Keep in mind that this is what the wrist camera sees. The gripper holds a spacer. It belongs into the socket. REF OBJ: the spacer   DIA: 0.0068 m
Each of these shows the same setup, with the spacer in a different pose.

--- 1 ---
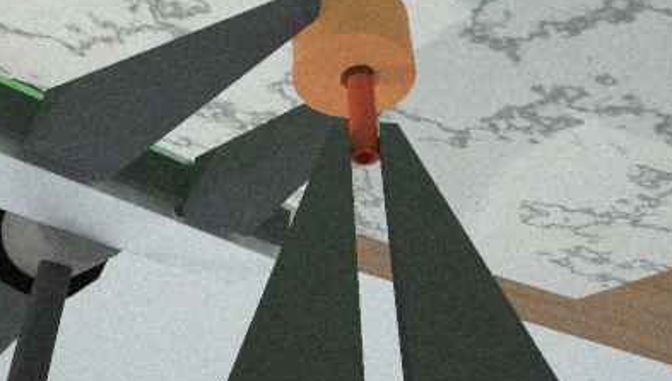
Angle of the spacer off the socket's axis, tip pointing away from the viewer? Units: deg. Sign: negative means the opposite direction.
0
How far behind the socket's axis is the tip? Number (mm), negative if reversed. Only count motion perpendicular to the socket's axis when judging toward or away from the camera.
0
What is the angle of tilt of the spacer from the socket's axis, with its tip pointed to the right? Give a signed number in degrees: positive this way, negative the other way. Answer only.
0
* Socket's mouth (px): (359, 78)
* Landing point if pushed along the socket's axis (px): (359, 78)

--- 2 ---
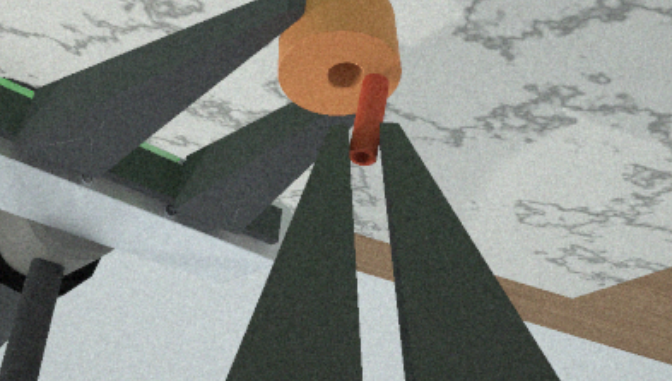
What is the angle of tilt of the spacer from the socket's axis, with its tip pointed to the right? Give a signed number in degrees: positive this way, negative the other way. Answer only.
12
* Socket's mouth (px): (345, 76)
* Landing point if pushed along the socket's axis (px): (375, 75)

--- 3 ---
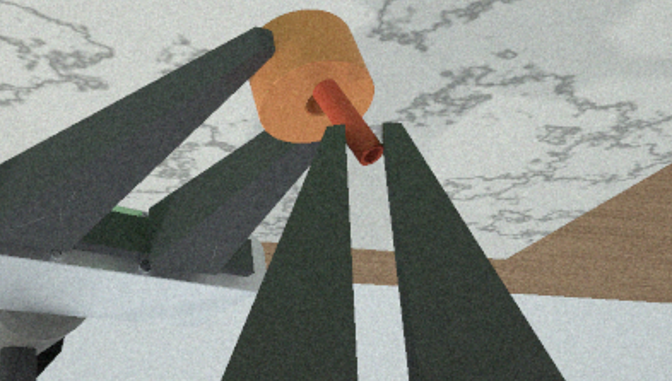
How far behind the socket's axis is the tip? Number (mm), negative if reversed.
-8
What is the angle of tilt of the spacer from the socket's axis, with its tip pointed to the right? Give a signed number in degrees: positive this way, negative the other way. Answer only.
-12
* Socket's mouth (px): (323, 103)
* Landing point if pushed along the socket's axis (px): (321, 81)

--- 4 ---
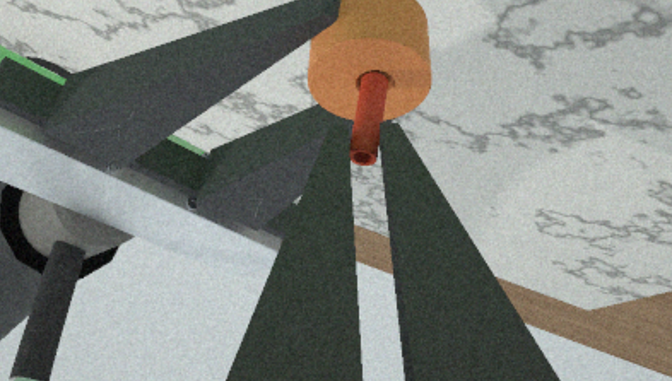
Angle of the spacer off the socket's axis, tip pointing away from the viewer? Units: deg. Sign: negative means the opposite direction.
-1
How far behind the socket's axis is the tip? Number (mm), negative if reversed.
-1
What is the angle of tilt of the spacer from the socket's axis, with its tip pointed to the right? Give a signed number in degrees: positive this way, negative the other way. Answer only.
7
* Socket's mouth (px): (375, 83)
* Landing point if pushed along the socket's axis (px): (374, 80)

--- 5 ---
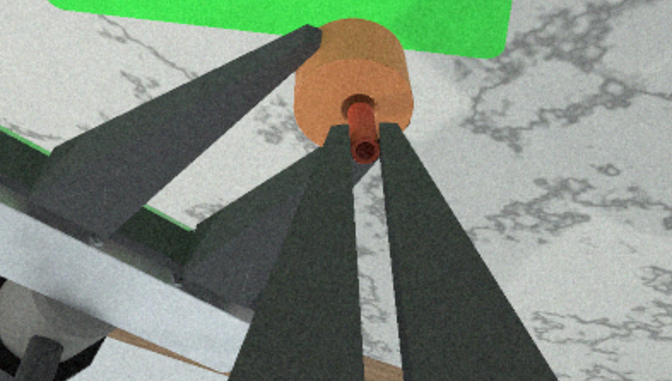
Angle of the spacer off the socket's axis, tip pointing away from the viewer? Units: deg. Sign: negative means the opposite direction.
18
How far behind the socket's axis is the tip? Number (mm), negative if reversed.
0
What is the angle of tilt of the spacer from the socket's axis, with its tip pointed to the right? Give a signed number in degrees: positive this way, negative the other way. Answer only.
-1
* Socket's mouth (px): (359, 109)
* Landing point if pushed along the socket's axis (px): (360, 109)

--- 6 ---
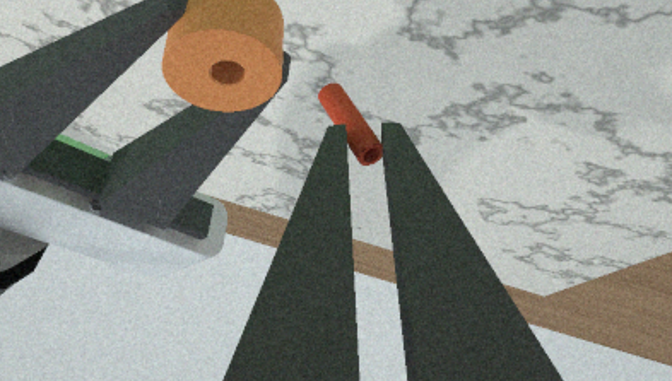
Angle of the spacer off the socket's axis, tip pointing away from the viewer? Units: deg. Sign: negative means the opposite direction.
9
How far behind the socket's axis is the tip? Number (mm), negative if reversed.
-4
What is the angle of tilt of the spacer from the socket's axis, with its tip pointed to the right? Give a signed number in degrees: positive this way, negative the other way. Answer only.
-22
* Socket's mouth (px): (228, 73)
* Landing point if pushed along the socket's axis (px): (329, 67)

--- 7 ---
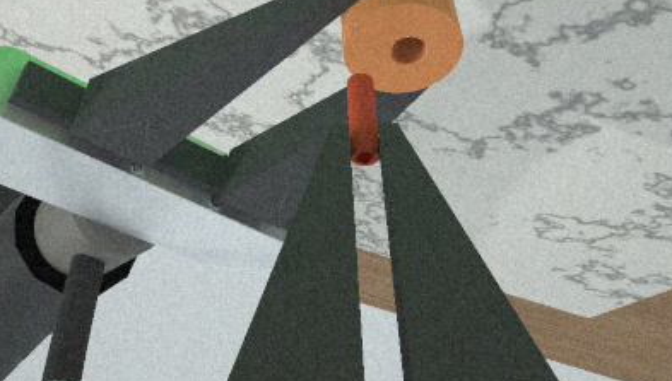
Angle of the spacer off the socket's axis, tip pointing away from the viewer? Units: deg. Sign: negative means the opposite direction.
-3
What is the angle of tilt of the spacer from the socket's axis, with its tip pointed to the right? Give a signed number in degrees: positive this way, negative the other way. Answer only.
1
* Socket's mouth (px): (408, 51)
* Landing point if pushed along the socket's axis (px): (357, 54)
